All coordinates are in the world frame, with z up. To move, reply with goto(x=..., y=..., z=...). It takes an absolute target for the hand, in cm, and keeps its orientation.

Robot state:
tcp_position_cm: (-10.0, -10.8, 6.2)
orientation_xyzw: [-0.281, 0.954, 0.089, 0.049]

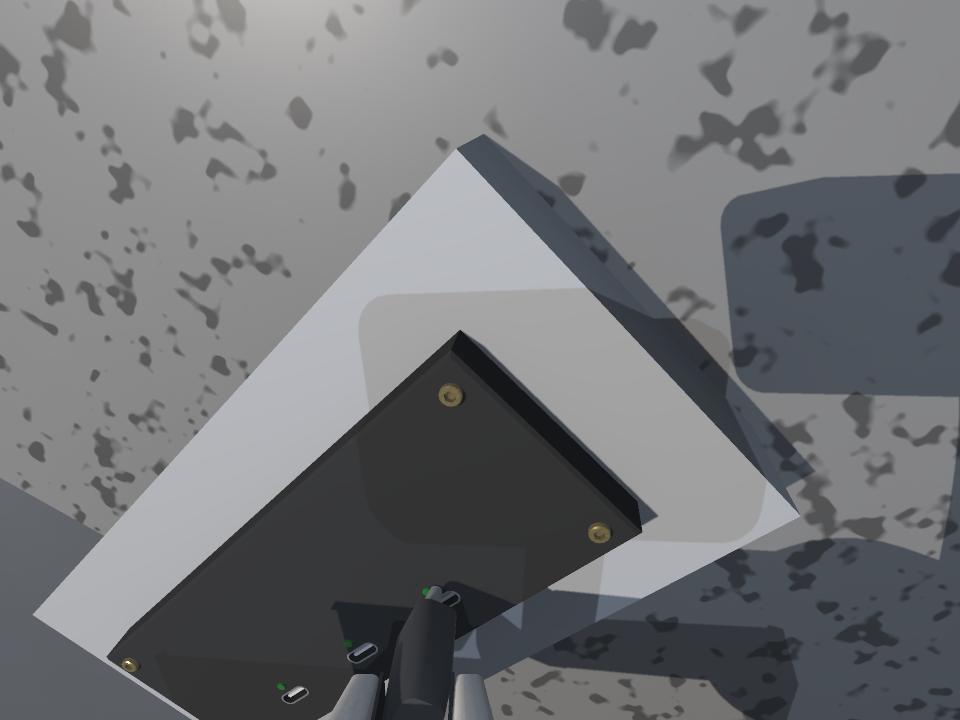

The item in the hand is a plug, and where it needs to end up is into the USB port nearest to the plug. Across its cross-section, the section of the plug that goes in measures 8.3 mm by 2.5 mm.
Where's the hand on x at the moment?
-10.0 cm
